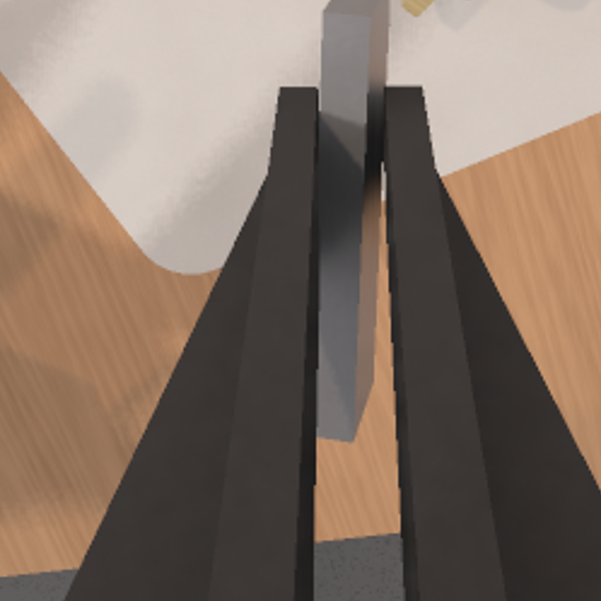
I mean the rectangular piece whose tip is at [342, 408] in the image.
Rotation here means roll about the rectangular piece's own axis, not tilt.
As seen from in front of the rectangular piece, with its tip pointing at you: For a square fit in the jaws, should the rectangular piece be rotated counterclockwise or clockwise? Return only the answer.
Clockwise
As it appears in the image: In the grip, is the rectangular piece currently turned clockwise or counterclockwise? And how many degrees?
Clockwise, 11.5°
